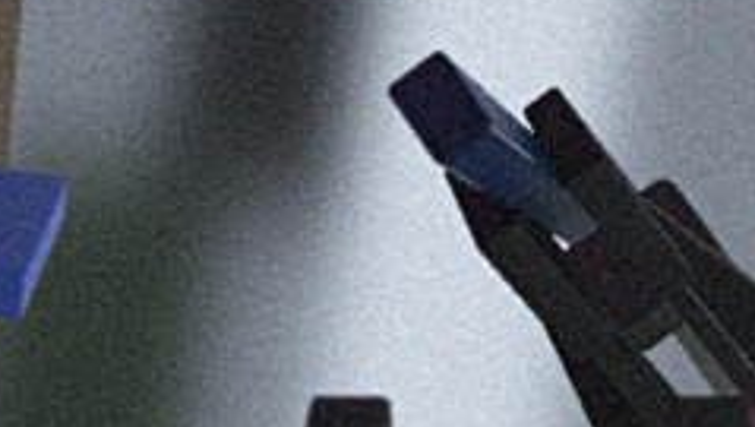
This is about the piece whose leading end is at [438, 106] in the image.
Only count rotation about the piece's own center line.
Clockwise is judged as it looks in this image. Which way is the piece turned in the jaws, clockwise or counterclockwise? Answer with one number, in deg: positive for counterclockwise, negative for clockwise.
0.0

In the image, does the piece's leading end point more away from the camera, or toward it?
toward
